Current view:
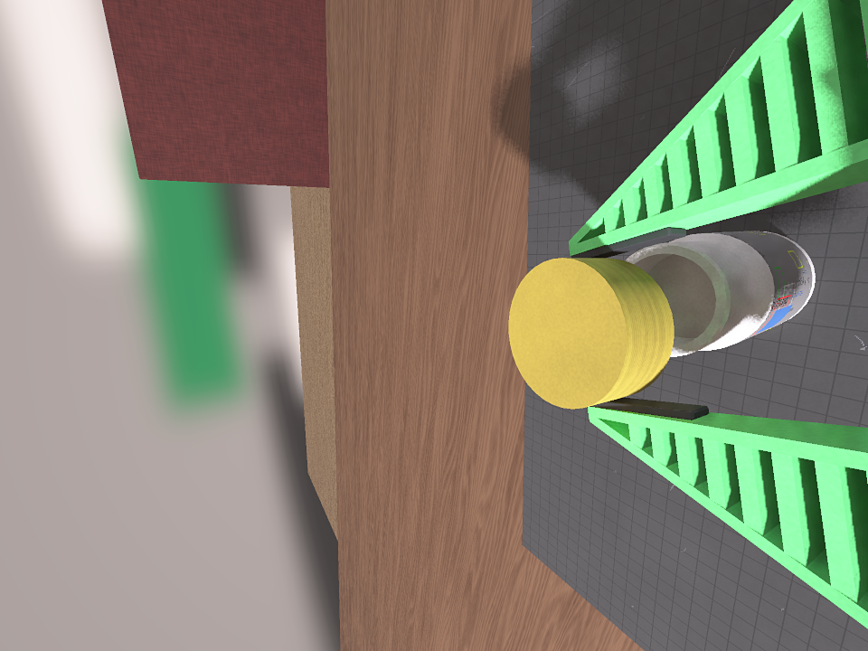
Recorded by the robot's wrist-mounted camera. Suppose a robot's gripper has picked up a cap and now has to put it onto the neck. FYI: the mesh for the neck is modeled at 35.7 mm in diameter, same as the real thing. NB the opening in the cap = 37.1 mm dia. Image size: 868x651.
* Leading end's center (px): [603, 328]
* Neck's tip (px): [661, 301]
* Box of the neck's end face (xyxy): [609, 245, 726, 354]
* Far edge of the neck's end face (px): [611, 313]
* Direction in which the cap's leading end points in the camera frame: [0.88, -0.08, 0.48]
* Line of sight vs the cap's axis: 37°
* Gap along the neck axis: 23.0 mm
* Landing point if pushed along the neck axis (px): [645, 317]
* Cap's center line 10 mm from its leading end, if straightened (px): [582, 333]
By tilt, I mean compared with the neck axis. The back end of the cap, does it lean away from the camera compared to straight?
Yes
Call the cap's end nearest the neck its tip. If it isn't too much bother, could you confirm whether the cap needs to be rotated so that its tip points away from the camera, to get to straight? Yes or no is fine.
Yes
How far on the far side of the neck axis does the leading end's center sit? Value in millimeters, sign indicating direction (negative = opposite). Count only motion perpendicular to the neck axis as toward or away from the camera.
6.3
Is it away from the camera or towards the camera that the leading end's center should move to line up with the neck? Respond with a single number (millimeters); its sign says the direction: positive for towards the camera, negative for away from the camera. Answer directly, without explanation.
6.3
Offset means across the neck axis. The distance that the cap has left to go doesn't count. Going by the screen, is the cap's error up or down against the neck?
The error is down on the screen.
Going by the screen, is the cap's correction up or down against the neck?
The correction is up on the screen.
